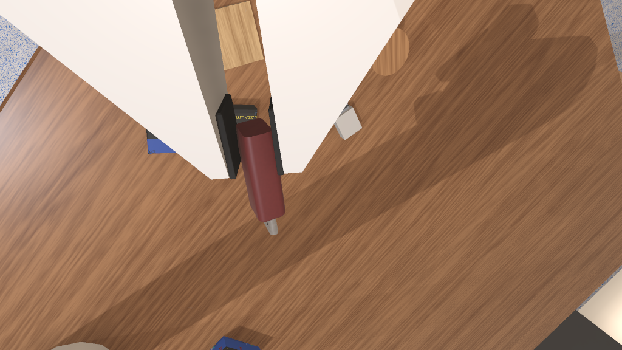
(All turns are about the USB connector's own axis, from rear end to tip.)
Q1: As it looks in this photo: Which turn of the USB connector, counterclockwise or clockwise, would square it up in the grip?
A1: clockwise
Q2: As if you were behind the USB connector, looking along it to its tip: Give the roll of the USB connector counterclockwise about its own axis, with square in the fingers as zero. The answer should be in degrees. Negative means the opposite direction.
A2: 23
